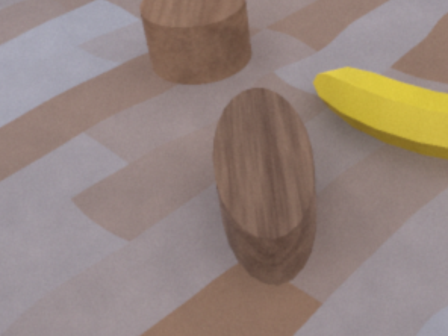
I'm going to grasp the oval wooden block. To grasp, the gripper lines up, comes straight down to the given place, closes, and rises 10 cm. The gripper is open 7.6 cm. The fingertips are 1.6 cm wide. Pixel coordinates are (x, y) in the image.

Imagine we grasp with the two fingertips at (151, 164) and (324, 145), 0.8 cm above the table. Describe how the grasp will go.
It's held firmly, and lifts cleanly.
